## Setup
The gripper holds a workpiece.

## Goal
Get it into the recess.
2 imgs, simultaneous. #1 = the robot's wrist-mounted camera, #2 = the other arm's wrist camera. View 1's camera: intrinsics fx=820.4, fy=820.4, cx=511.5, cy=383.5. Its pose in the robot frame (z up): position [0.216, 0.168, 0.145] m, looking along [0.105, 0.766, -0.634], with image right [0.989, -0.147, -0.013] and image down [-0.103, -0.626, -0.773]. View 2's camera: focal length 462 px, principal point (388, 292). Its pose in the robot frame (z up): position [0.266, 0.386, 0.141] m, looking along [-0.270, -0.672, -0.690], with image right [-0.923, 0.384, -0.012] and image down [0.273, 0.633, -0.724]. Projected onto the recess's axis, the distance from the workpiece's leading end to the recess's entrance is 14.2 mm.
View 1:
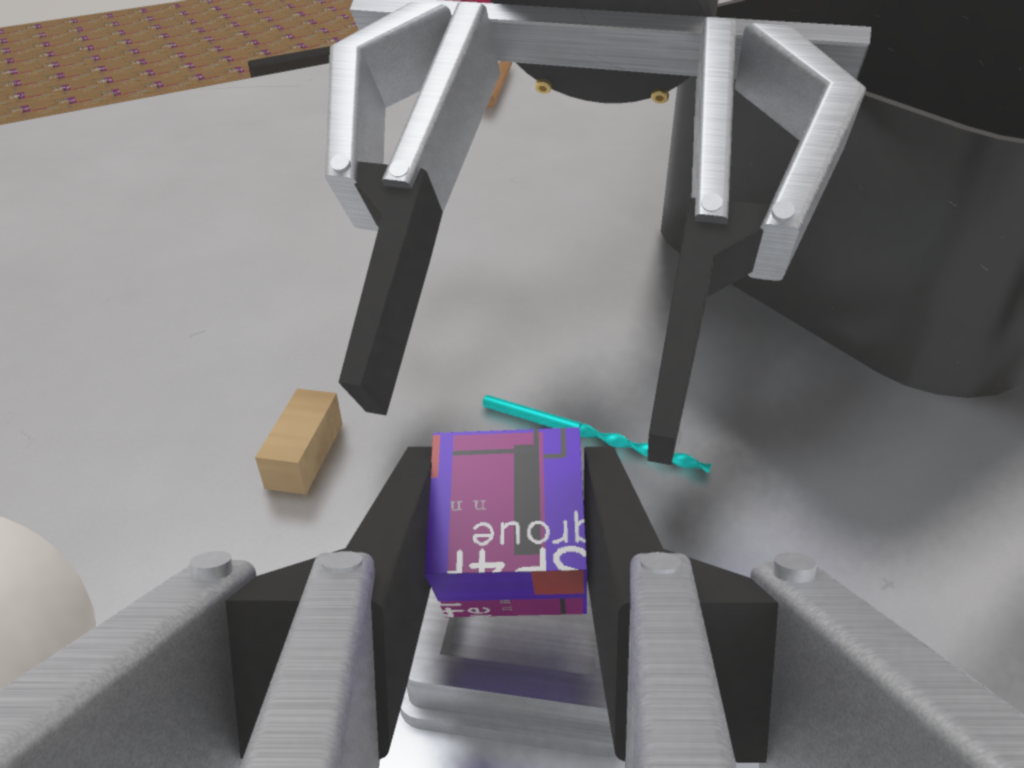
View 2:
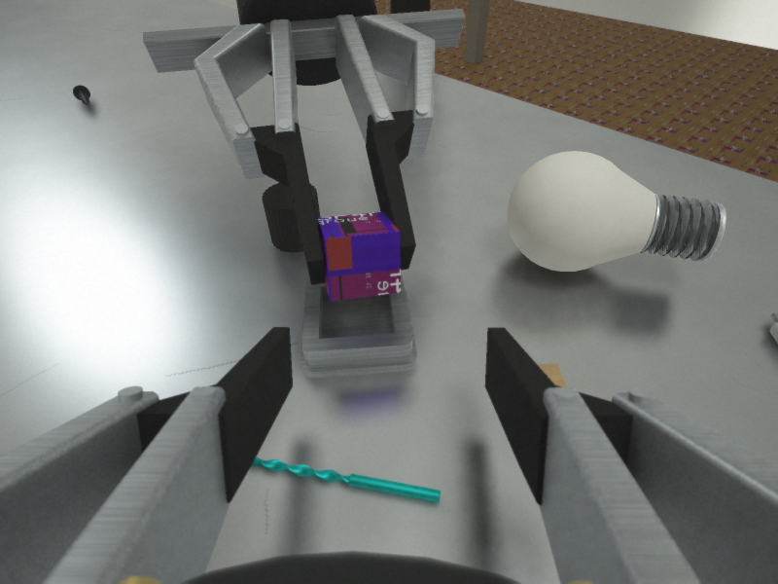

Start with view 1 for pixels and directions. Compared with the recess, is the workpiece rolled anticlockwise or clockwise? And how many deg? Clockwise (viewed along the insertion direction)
8 degrees anticlockwise

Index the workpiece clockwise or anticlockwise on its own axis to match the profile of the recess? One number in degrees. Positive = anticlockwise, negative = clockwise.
-8

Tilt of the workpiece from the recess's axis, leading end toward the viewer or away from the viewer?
Away

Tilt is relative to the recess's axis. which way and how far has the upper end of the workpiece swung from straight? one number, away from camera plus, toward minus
-18°

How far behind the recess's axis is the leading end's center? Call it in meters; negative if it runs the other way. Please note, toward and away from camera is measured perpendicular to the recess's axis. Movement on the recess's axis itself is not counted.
0.0011

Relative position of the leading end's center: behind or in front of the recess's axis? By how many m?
0.0011 m behind

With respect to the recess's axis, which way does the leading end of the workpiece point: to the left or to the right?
Right

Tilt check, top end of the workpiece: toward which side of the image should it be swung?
Right

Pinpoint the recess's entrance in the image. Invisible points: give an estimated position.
(527, 600)

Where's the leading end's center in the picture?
(515, 548)

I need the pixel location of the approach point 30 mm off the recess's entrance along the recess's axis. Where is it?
(526, 494)

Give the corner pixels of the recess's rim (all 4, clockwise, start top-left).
(470, 535), (605, 551), (593, 675), (439, 654)

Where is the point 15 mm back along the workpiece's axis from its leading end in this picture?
(509, 515)

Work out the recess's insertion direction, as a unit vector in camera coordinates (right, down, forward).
[0.01, 0.77, 0.63]

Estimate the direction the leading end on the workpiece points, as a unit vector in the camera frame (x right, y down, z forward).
[0.08, 0.54, 0.84]

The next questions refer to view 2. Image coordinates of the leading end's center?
(359, 282)

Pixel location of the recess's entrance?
(356, 308)

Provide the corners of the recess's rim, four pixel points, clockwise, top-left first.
(320, 286), (388, 281), (395, 333), (318, 338)

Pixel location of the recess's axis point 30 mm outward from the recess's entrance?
(350, 248)

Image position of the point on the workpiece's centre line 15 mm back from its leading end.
(357, 244)

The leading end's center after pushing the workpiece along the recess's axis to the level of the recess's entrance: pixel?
(361, 309)

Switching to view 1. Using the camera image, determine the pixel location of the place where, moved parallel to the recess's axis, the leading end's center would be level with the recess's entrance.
(516, 595)

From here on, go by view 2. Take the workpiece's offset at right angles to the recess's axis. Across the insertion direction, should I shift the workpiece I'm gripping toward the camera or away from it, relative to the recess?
I should shift it away from the camera.

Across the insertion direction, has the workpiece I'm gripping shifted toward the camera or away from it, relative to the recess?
It has shifted toward the camera.

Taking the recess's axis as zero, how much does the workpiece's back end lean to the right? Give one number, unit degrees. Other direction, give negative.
1
